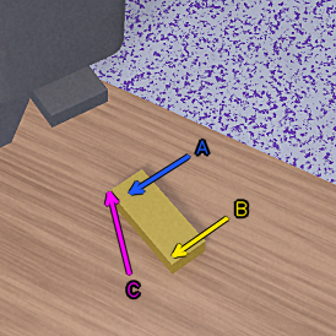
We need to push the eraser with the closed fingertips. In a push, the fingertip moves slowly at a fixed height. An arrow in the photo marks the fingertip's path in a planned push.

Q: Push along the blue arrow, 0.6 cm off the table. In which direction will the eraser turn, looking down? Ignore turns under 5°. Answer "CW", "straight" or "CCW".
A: CCW

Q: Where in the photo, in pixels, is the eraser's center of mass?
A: (156, 221)

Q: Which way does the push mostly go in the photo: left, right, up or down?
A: left

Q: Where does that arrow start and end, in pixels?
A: From (187, 156) to (131, 192)
